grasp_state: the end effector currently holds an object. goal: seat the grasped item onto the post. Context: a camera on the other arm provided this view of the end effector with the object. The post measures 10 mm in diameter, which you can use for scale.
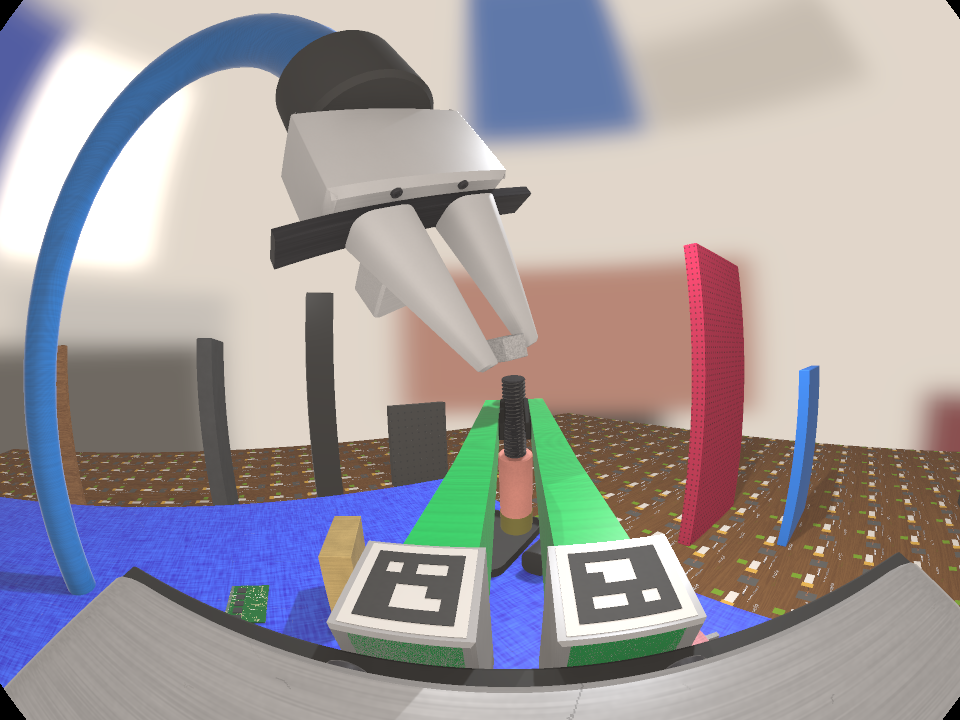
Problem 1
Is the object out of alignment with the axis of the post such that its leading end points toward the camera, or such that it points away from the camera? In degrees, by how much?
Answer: 7° toward
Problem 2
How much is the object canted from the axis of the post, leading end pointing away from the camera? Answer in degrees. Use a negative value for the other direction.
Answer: -7
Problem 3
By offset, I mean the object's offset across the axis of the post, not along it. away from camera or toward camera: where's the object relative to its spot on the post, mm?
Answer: toward camera, 3.0 mm
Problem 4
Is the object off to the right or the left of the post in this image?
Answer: The left
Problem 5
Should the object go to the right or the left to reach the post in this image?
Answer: The right
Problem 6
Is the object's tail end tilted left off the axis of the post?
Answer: yes
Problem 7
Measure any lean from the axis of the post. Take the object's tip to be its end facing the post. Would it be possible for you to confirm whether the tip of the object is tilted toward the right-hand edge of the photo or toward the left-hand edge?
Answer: It is tilted toward the right-hand edge.
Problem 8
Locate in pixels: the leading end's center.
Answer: (507, 358)
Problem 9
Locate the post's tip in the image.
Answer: (513, 378)
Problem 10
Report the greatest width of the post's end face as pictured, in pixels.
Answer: 23
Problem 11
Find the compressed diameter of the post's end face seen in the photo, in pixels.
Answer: 7
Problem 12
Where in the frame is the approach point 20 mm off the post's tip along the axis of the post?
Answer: (511, 329)
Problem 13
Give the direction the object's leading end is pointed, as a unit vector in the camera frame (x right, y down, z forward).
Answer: [0.20, 0.97, 0.10]
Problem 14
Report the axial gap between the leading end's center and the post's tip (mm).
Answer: 9.0
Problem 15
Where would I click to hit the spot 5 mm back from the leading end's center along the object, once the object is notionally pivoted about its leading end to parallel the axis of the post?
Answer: (507, 346)
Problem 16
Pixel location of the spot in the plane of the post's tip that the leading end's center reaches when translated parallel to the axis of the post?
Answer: (508, 380)
